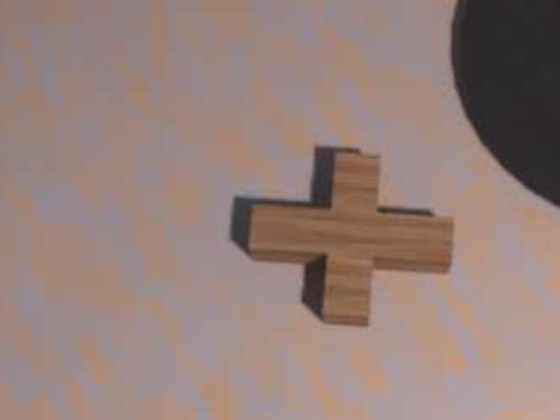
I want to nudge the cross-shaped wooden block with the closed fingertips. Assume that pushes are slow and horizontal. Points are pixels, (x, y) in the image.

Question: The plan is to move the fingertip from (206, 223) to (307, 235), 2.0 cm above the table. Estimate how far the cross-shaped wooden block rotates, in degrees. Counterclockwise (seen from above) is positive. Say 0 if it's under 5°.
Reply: 0

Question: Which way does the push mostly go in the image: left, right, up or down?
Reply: right
